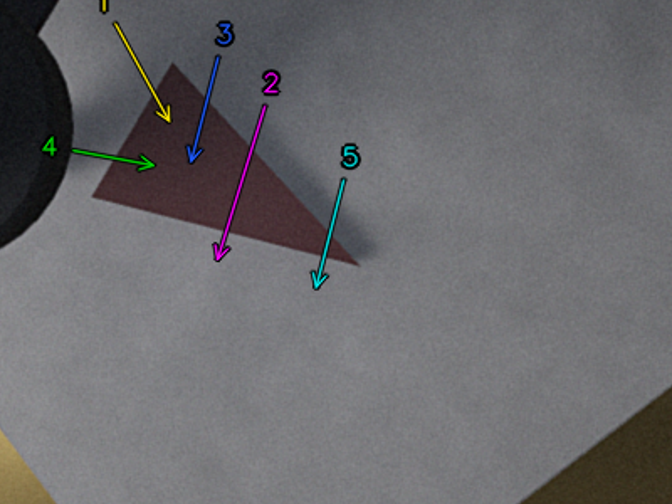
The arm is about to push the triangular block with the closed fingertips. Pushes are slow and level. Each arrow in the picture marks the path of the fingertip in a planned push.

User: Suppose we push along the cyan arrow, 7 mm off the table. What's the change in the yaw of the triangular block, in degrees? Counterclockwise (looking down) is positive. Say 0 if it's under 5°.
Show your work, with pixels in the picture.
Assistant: The push goes from (343, 179) to (316, 287).
In the picture, it goes mostly down.
The center of mass is at (209, 175).
The push's line passes right of the center of mass.
Pushing down, right of the center of mass, turns it clockwise.
Answer: -24
